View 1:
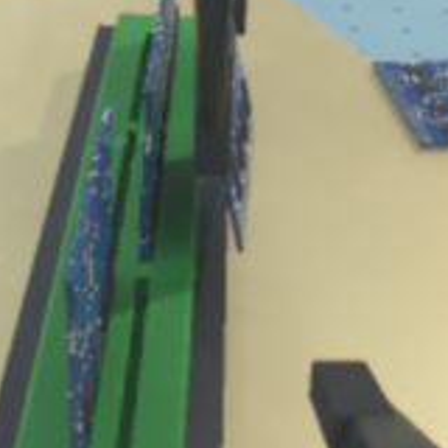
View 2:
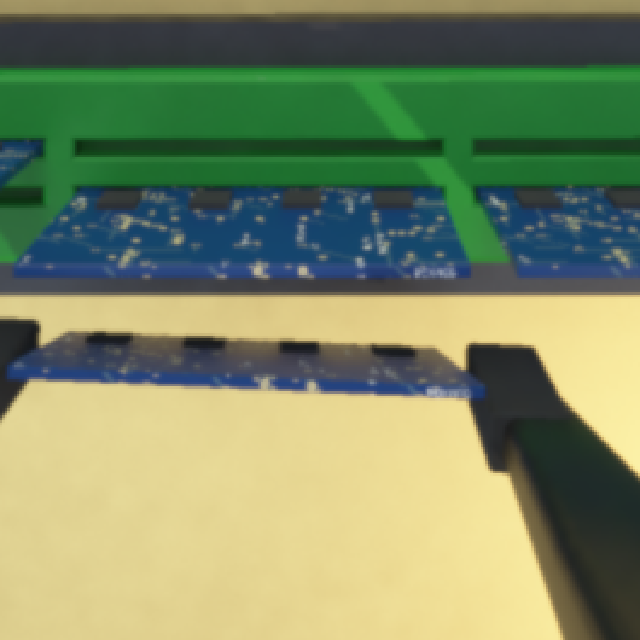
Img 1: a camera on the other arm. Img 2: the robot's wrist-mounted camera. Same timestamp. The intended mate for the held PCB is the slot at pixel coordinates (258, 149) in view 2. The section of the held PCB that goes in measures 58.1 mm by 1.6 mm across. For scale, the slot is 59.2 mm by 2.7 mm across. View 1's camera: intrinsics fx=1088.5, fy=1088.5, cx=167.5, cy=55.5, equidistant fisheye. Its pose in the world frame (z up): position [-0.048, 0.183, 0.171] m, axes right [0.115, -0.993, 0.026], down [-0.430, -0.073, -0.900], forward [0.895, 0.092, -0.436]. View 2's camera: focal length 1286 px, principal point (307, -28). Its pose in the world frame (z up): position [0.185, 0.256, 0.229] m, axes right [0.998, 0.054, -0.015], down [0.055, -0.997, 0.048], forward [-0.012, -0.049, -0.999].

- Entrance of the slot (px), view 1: (123, 189)
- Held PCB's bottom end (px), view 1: (247, 186)
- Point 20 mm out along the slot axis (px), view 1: (123, 118)
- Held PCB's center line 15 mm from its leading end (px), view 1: (236, 133)
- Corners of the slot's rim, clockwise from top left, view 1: (128, 130), (138, 130), (117, 260), (105, 259)
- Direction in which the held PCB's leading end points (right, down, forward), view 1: [0.21, 0.90, 0.37]
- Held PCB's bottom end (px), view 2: (252, 343)
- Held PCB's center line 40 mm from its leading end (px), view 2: (248, 374)
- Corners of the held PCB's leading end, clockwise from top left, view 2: (74, 330), (429, 346), (428, 357), (73, 341)
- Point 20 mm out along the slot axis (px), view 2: (251, 174)
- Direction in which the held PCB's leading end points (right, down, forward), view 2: [-0.03, 0.19, 0.98]
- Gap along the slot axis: 3 mm
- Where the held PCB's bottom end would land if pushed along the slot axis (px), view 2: (253, 337)
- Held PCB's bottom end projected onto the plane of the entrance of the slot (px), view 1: (246, 198)
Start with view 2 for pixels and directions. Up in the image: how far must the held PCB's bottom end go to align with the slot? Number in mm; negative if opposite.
+31
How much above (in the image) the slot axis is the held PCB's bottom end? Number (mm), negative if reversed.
-31
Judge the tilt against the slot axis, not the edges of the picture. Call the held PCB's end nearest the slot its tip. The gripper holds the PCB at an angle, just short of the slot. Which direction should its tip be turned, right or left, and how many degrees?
Right, 3 degrees
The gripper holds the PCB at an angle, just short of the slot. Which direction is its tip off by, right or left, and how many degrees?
Left, 3 degrees
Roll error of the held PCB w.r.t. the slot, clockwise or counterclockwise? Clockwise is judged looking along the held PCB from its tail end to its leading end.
Clockwise
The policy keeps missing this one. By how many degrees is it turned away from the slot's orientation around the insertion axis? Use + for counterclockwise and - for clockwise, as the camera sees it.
-3°
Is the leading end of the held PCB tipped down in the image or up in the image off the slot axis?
Down
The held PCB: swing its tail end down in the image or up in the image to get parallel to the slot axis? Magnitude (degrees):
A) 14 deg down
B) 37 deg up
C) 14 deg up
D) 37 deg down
A
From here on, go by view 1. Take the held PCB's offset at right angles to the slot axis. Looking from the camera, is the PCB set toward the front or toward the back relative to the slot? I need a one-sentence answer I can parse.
It is set toward the front.
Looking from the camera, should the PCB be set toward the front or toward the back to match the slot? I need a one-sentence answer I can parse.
It should be set toward the back.
